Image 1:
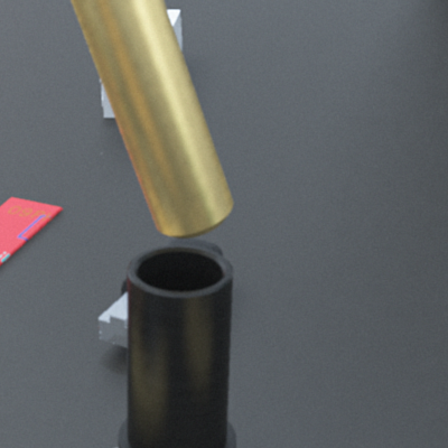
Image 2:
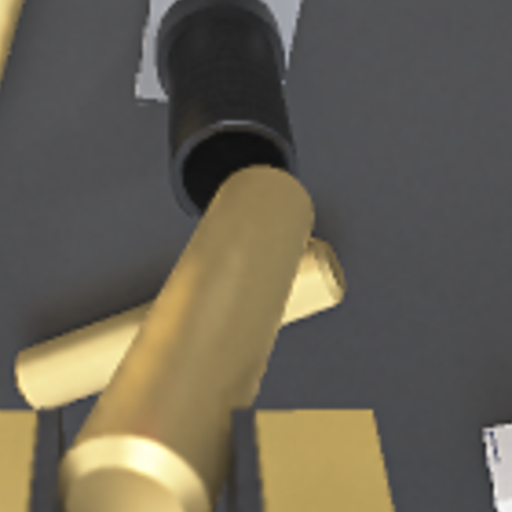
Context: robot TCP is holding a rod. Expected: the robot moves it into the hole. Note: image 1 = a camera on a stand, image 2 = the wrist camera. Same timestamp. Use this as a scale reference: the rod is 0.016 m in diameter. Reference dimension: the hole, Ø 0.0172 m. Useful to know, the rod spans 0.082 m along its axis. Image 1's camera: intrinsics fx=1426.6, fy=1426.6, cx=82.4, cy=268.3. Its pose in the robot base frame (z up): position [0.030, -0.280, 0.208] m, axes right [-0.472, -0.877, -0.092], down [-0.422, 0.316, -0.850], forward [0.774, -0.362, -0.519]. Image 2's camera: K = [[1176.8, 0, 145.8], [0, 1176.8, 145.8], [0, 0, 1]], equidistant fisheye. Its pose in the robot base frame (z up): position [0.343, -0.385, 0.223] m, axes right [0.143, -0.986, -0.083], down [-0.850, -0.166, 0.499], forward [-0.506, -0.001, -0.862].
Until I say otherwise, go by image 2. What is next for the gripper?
Swing the rod's rear end 13 deg right and 14 deg away from the camera, pivoting on its tip. Shift the rod 4 mm left and 1 mm towards the camera. Then slide it straight in.

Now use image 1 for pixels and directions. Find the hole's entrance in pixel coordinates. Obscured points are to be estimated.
(180, 268)

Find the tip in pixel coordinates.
(197, 222)

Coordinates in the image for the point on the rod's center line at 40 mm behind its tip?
(132, 41)

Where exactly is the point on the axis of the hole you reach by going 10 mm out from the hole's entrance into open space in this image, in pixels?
(180, 224)

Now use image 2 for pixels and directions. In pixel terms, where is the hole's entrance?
(235, 177)

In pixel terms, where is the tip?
(265, 209)

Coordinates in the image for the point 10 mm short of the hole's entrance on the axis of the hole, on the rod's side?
(239, 211)

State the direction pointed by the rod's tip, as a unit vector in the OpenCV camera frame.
[0.25, -0.31, 0.92]

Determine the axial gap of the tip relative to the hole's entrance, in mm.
9 mm

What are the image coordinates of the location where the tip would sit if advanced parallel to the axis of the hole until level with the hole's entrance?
(260, 178)

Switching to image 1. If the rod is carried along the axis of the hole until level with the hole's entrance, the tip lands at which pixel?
(196, 262)

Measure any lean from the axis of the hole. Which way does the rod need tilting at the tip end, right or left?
Left
